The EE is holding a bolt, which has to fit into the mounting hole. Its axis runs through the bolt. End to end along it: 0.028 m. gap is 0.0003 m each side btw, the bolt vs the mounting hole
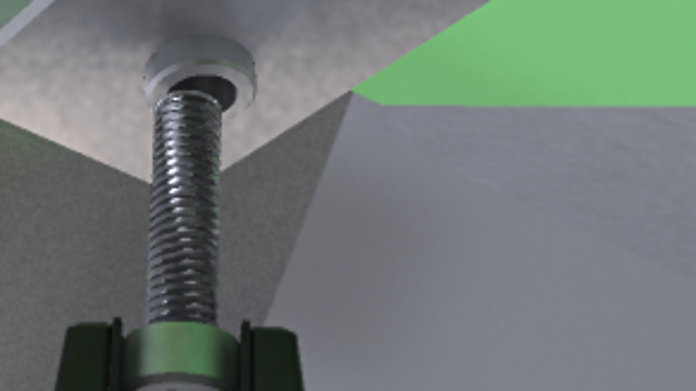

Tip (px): [187, 108]
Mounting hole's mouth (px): [201, 97]
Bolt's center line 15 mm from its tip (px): [183, 260]
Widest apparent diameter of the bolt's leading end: 66 px
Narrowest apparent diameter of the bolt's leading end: 38 px
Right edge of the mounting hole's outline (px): [237, 93]
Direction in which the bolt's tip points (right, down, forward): [0.03, -0.90, 0.44]
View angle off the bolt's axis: 55 degrees
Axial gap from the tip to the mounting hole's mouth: 3.1 mm
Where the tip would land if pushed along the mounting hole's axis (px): [185, 79]
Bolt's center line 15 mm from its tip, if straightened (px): [202, 257]
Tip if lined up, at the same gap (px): [204, 125]
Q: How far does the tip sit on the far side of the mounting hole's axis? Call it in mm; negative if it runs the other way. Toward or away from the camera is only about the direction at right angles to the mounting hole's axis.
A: -2.8
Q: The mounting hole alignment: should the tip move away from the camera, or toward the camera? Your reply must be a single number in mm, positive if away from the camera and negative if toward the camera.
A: 2.8
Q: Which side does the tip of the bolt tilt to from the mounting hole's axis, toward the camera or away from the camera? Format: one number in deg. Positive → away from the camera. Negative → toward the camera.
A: -1
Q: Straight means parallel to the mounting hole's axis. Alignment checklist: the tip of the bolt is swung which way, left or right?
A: right
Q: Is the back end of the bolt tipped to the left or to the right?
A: left
